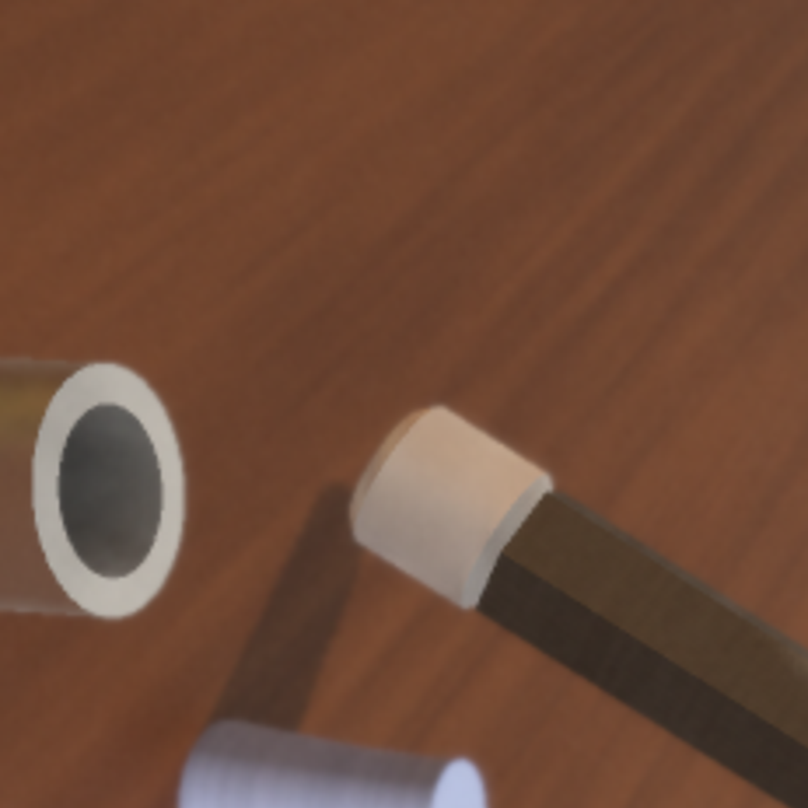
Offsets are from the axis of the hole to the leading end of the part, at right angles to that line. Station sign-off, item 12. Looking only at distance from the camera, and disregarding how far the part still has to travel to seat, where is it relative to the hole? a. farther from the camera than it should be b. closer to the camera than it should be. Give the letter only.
a
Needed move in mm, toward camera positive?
8 mm
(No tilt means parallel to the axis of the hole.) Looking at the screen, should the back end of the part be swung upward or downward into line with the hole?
upward
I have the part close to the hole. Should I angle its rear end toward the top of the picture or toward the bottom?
Top
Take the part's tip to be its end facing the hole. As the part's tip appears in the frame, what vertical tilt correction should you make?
Tip tilted down
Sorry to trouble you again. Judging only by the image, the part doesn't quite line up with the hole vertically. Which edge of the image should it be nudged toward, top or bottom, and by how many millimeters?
Bottom, 3 mm
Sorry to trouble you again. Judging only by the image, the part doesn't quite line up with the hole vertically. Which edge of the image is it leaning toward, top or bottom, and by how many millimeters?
Top, 3 mm
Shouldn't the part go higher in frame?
No
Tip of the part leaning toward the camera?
Yes
